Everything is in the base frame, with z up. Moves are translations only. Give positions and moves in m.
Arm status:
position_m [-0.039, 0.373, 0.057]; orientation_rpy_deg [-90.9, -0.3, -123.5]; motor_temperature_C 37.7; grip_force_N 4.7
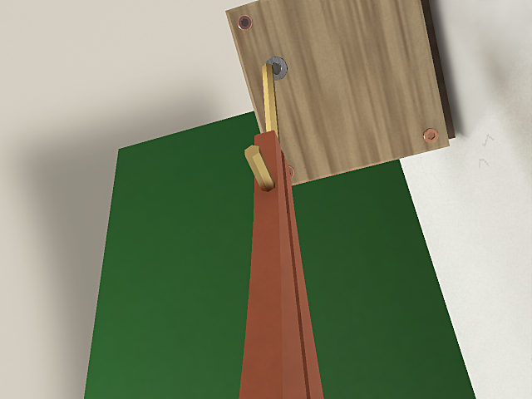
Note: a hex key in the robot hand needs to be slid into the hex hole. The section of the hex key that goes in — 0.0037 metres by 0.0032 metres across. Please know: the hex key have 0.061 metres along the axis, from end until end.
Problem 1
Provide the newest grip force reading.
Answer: 4.7 N
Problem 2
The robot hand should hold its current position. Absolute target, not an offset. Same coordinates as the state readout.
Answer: [-0.039, 0.373, 0.057]
